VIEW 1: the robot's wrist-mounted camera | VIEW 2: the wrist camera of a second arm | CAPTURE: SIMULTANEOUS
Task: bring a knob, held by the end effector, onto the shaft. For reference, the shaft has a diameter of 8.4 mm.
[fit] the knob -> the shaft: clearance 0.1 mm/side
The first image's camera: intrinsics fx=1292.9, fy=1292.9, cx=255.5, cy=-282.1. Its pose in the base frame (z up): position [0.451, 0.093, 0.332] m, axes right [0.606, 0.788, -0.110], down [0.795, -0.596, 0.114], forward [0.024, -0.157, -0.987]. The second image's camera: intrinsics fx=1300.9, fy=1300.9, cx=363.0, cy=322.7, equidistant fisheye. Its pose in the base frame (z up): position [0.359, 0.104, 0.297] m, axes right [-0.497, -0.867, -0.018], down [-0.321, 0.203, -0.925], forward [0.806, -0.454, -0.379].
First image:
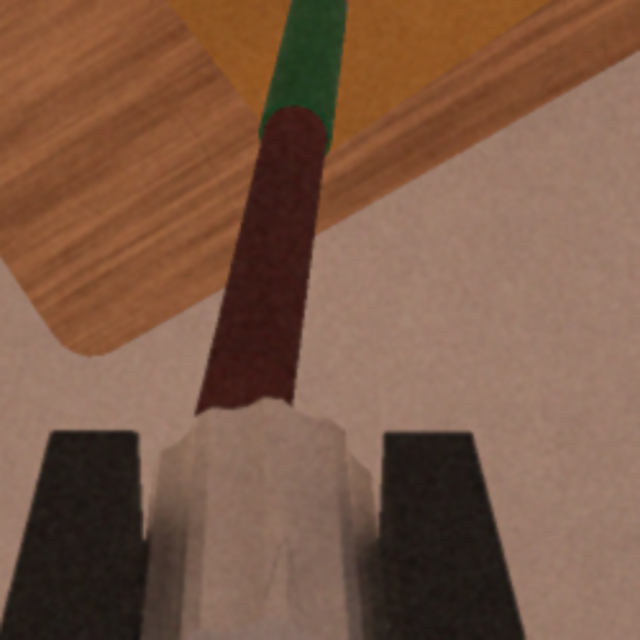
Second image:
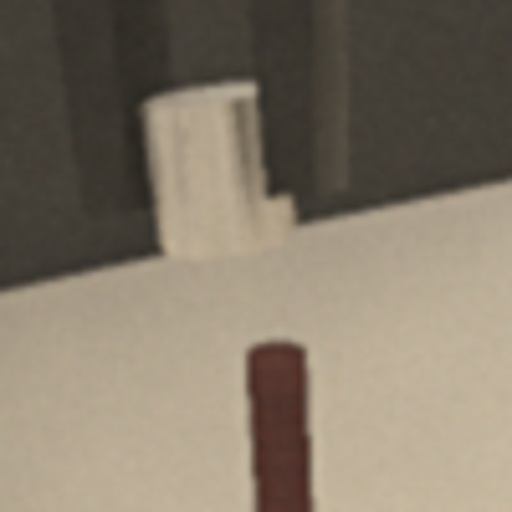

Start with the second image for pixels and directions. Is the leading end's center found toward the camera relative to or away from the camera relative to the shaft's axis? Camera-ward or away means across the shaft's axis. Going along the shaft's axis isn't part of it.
toward

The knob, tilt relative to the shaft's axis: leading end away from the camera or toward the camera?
toward

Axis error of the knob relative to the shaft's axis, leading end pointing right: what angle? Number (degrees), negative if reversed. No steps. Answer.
5
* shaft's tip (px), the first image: (241, 425)
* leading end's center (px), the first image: (261, 499)
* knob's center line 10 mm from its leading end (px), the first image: (261, 618)
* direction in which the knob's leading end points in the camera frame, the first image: [0.00, -0.17, 0.99]
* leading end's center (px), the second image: (229, 241)
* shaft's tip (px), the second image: (276, 353)
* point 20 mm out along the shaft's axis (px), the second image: (269, 208)
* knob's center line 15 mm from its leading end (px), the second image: (212, 121)
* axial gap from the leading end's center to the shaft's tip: 17.9 mm
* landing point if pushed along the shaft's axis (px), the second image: (237, 374)
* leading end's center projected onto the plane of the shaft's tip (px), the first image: (283, 352)
